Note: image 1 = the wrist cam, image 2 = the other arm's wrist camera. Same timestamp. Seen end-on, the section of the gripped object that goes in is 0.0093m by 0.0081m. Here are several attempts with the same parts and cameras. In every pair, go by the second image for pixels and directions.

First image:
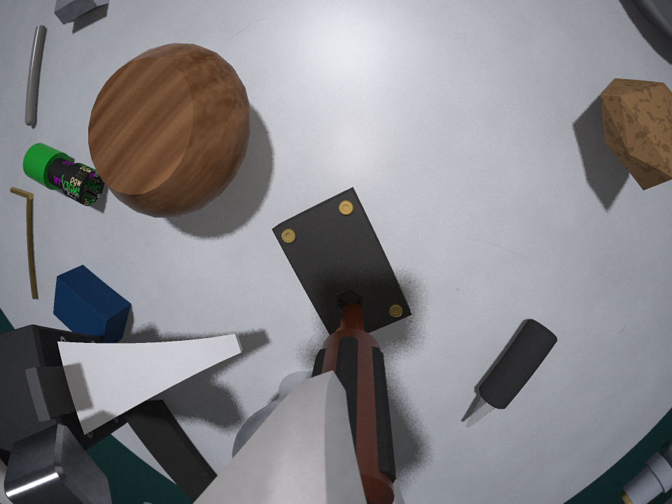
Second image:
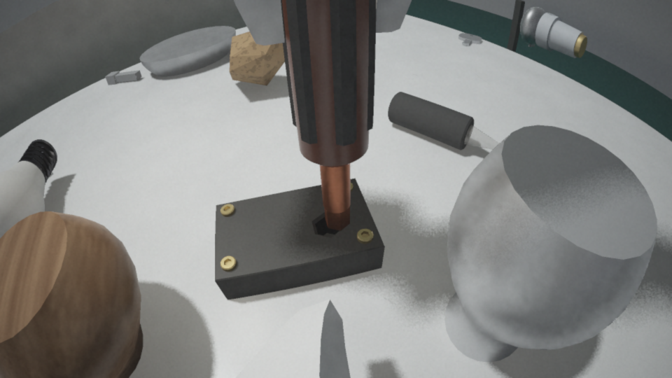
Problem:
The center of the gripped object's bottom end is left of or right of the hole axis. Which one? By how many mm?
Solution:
right, 3.5 mm

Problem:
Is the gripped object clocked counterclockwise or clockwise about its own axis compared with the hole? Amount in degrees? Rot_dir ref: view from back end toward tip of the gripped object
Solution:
0°

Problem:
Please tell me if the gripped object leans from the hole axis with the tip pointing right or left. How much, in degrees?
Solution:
0°

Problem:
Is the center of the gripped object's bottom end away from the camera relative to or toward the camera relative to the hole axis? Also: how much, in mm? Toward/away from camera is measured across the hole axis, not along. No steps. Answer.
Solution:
away, 0.5 mm

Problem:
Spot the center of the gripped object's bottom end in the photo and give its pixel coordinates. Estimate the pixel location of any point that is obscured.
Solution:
(337, 222)

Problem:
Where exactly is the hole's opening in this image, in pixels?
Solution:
(328, 224)

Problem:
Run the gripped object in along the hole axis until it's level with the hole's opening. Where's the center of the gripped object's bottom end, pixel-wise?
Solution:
(337, 223)

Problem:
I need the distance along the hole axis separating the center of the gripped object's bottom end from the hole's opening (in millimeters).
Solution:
0.6 mm

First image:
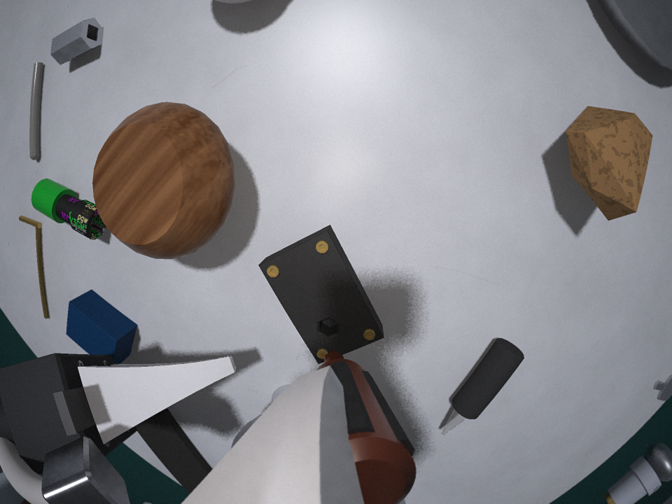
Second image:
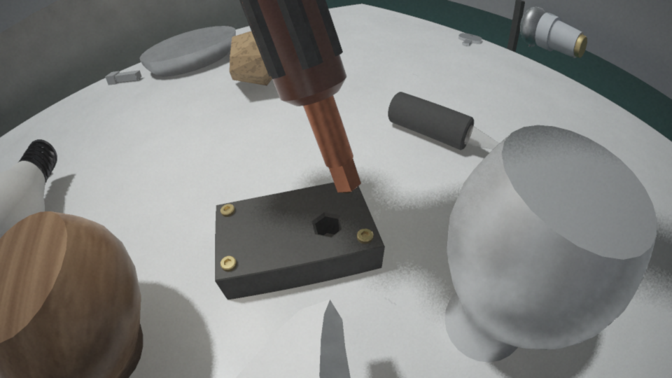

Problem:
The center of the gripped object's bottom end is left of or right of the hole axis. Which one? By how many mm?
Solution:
right, 7.6 mm

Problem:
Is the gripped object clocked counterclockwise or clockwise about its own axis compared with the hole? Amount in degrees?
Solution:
clockwise, 1°

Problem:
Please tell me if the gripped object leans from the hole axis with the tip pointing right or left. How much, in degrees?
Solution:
right, 15°

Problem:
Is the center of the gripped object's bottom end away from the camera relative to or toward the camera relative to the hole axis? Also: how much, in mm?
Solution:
away, 1.8 mm

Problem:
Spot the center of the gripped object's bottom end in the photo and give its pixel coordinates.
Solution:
(348, 186)

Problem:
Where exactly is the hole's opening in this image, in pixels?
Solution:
(328, 224)

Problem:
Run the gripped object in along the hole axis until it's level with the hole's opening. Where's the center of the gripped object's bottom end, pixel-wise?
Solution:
(348, 220)

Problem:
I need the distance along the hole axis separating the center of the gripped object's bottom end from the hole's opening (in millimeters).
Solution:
17.2 mm

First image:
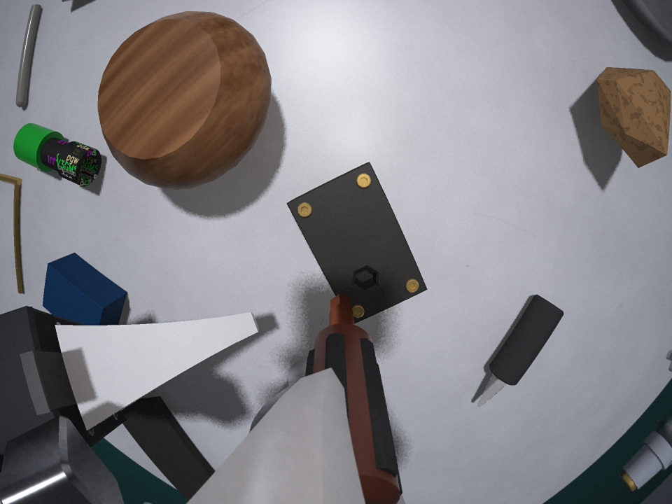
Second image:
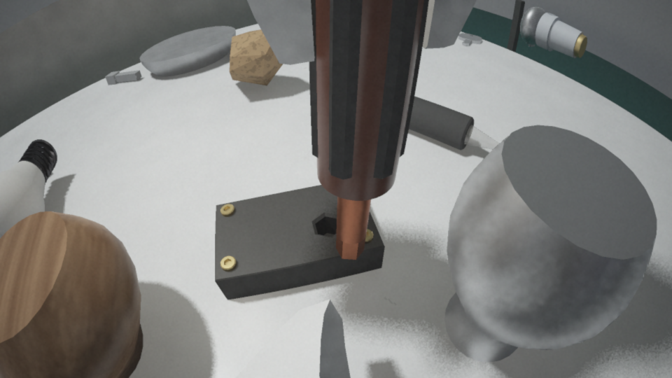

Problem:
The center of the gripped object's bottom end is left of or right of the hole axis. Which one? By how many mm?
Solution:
right, 7.1 mm

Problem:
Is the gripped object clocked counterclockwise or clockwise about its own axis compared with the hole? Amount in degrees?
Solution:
counterclockwise, 11°

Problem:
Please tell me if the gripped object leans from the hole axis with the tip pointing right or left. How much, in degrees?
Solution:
left, 3°

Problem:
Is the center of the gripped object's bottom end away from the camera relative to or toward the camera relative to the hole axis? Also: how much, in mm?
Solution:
toward, 12.6 mm

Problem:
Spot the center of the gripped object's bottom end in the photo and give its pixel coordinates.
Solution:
(349, 250)

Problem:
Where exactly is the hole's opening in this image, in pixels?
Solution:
(328, 224)

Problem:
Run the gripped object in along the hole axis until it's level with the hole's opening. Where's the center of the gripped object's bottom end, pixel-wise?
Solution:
(349, 252)

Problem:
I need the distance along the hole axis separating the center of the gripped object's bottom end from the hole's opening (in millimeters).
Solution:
1.2 mm

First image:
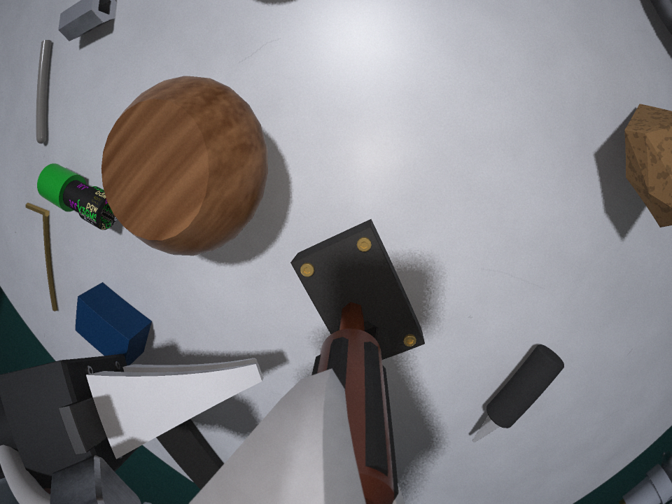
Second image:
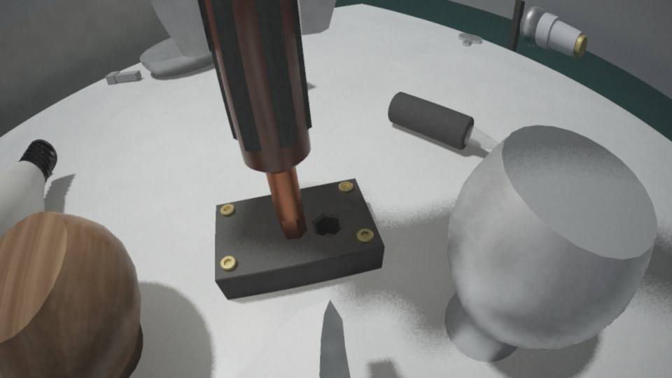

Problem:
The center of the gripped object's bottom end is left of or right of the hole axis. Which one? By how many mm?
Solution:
left, 12.3 mm

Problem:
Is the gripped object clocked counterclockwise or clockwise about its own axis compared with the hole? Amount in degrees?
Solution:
counterclockwise, 16°

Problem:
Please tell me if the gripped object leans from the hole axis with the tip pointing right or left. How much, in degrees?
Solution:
right, 1°

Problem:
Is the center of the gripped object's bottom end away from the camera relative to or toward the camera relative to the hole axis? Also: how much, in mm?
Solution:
toward, 1.3 mm

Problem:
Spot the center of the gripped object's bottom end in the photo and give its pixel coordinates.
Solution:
(294, 231)

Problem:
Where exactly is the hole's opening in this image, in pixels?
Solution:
(328, 224)

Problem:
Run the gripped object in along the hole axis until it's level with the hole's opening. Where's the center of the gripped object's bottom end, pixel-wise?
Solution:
(294, 232)

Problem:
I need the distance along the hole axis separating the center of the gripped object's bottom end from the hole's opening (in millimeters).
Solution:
0.4 mm

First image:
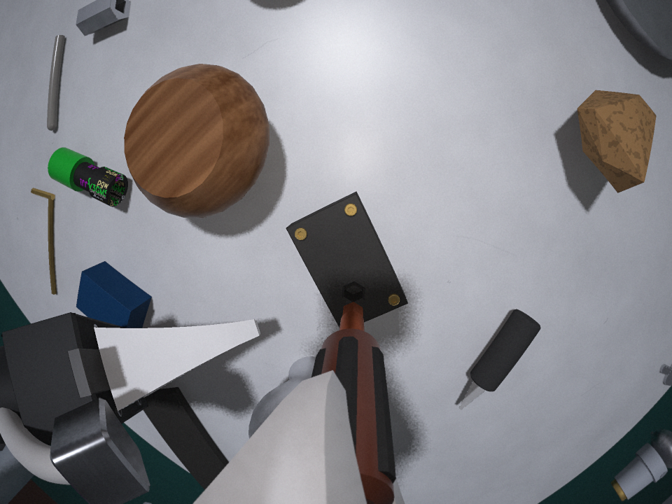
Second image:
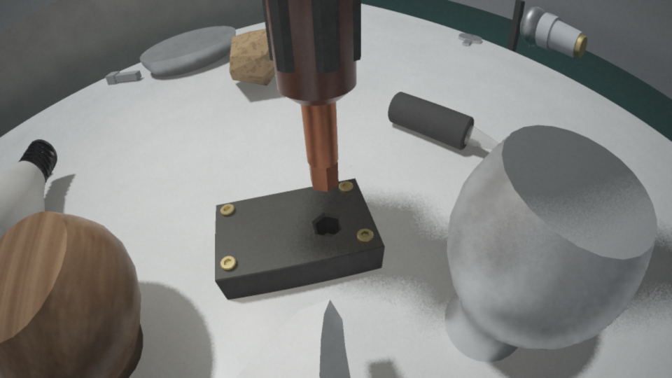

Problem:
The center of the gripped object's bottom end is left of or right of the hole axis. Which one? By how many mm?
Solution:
0.0 mm

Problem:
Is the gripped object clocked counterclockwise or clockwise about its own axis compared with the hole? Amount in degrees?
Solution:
0°

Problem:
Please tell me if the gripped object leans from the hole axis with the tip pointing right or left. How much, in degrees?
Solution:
0°

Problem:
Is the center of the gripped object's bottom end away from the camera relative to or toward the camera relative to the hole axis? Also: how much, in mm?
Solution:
0.0 mm

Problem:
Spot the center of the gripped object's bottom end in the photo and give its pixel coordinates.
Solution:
(324, 183)

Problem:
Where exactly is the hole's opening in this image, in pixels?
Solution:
(328, 224)

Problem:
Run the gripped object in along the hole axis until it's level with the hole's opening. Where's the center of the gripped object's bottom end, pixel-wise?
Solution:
(328, 224)

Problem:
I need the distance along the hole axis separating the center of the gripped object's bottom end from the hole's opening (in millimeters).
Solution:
20.5 mm
